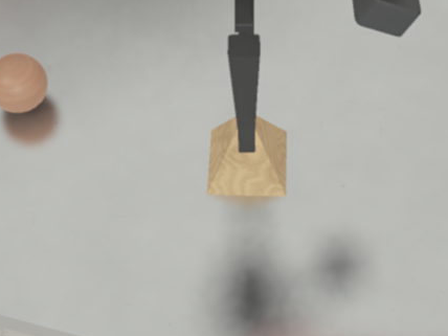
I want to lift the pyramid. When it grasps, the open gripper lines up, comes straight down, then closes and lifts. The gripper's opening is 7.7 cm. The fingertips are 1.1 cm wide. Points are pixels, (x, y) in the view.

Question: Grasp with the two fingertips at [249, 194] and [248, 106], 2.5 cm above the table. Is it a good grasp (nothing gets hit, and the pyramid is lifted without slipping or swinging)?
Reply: Yes
